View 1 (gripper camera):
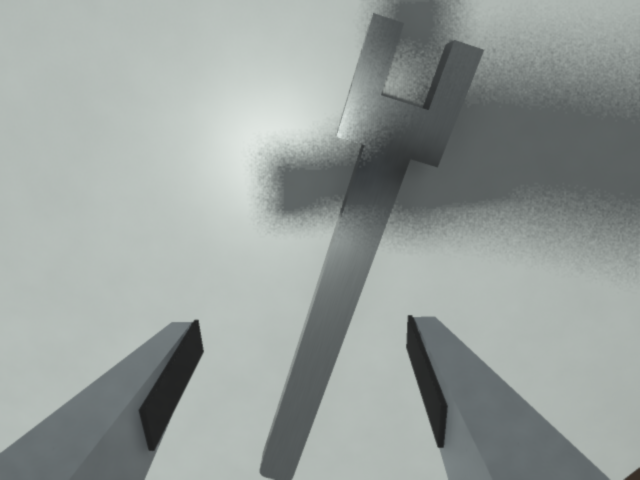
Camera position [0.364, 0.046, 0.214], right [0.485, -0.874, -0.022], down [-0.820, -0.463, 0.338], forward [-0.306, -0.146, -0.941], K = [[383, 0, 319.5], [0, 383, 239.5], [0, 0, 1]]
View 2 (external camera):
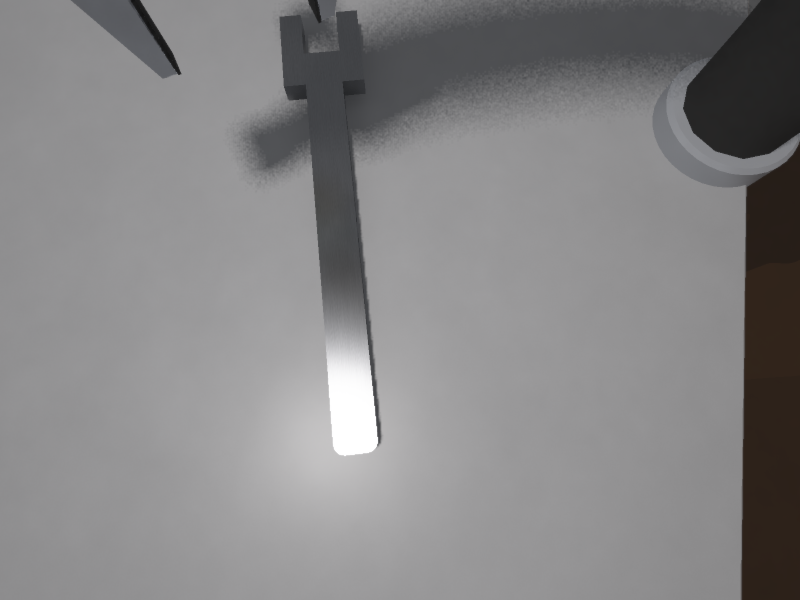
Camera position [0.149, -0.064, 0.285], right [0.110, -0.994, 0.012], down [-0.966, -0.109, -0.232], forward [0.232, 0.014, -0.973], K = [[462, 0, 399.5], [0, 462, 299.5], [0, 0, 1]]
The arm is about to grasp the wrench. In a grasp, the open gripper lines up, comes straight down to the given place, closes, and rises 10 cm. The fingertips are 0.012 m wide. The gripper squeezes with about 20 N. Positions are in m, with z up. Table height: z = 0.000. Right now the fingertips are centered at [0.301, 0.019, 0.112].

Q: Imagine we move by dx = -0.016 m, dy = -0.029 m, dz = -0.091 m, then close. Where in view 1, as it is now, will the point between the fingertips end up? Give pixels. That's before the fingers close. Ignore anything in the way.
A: [344, 284]

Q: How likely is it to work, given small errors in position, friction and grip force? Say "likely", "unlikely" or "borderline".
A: unlikely
